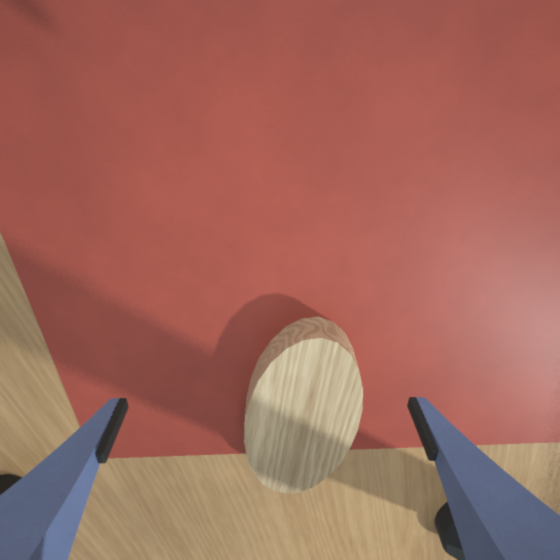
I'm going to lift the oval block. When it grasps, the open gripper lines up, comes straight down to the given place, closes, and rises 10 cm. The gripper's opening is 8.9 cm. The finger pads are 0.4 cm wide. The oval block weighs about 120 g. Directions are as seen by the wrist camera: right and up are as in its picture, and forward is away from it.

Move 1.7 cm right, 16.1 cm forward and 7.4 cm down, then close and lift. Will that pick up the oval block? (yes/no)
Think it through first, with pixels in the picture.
Open fingertips: (237, 434) and (359, 433)
Their height above the table: 1.0 cm
Way in: clear.
The fingers overlap it by 1.2 cm from their tips.
Width at the pads: 7.3 cm
Once gripped, the pads press on it about 10° from head-on.
Weight: about 120 g
Center of mass: (300, 414), 2.2 cm horizontally from the middle of where it's gripped
The pads can hold that.
Answer: yes

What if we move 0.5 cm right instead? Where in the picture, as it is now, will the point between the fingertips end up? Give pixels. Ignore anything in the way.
(284, 401)

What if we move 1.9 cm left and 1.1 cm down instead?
(210, 435)

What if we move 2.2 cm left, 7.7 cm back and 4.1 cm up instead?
(67, 257)

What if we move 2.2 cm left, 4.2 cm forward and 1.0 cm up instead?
(219, 346)
